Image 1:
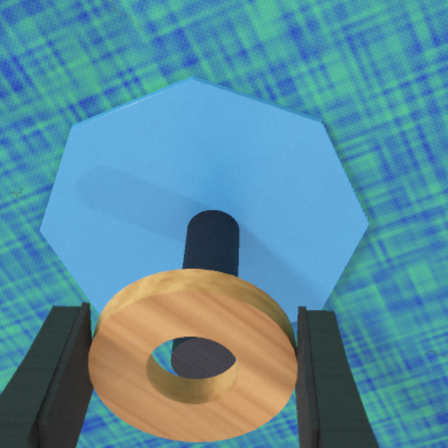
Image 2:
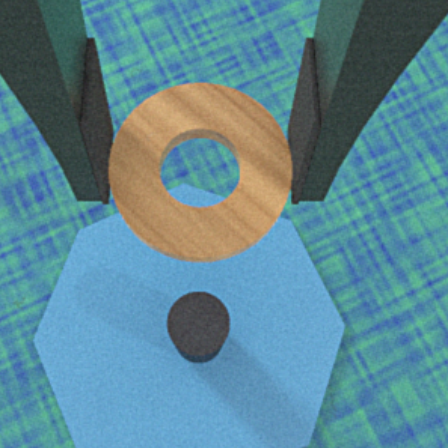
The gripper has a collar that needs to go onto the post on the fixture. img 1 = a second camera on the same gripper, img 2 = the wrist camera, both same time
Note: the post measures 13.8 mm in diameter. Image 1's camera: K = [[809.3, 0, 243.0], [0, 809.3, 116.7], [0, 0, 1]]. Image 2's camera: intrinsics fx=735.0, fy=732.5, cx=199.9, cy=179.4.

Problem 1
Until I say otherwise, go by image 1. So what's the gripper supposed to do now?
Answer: Shift the collar 1.7 mm right and 26.7 mm to the far side. Then push it straight on.
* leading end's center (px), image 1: (195, 346)
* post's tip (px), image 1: (203, 361)
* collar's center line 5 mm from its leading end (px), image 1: (193, 368)
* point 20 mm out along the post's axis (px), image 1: (196, 440)
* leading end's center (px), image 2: (200, 175)
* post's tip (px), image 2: (198, 323)
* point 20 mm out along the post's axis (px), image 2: (198, 313)
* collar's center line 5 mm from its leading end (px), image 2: (200, 168)
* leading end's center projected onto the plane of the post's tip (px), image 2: (200, 203)
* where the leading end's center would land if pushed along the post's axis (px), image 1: (202, 262)
